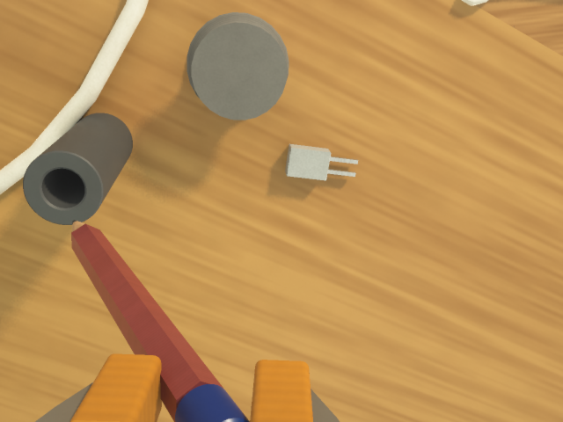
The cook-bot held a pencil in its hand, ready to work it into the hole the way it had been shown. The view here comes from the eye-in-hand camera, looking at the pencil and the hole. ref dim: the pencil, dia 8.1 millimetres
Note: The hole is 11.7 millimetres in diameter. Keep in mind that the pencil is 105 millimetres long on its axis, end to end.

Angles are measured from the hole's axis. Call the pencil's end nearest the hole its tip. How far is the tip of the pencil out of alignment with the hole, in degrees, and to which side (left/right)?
24 degrees, left
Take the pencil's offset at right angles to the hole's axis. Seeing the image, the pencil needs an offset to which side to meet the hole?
The left
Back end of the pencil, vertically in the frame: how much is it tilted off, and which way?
2°, up
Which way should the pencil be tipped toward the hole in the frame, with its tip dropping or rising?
rising
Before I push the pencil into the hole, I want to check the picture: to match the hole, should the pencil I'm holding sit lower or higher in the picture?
higher
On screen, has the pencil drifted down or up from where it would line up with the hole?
Down
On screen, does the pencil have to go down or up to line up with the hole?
Up
